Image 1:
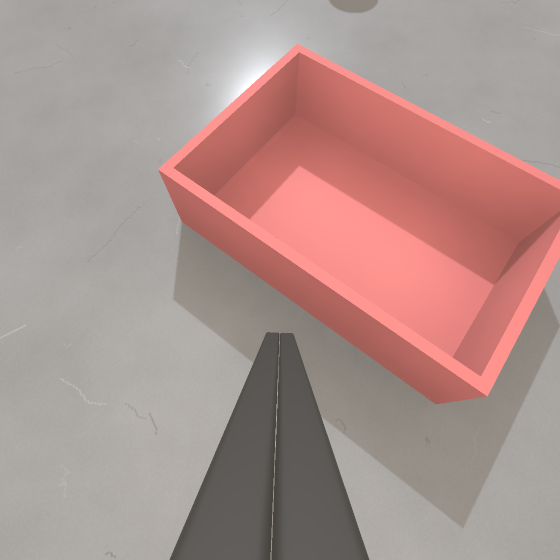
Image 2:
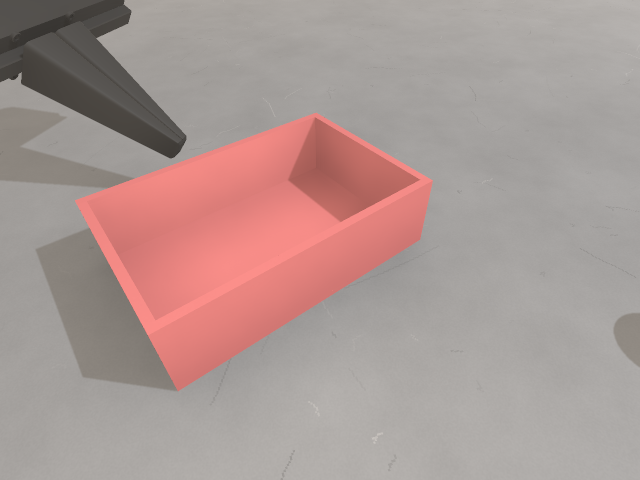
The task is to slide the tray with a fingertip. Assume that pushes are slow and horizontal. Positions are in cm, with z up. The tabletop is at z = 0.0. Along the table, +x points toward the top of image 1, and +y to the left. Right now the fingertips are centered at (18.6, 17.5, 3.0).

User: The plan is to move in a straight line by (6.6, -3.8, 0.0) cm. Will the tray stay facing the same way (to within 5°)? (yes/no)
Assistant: yes
